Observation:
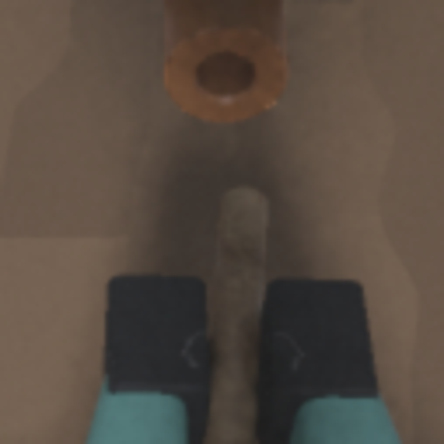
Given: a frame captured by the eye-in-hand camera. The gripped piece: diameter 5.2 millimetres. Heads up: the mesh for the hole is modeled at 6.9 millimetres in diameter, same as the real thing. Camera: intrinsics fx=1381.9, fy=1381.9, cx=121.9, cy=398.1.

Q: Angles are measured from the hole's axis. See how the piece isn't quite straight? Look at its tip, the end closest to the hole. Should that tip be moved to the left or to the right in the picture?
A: Left

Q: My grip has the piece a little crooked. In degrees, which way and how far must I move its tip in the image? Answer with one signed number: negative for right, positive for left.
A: 5°

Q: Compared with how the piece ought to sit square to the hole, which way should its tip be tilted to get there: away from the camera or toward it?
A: Away from the camera

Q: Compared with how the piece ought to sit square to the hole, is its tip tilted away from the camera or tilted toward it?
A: Toward it

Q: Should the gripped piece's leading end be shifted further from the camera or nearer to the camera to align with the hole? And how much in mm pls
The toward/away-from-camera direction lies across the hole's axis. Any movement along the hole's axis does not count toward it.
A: 1.2 mm nearer

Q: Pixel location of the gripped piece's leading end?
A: (244, 201)

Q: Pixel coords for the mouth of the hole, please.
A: (226, 77)

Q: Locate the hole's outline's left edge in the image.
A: (197, 79)

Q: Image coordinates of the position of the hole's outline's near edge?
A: (224, 54)

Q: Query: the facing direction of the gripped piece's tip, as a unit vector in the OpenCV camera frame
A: [0.10, -0.83, 0.54]

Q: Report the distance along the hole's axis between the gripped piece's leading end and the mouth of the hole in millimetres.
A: 19.5 mm

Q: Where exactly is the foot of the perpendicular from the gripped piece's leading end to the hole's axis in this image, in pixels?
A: (230, 194)

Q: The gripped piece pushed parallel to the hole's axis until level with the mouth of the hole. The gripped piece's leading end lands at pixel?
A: (239, 84)

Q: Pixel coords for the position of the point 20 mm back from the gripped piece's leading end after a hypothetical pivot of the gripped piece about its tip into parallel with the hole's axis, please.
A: (250, 340)
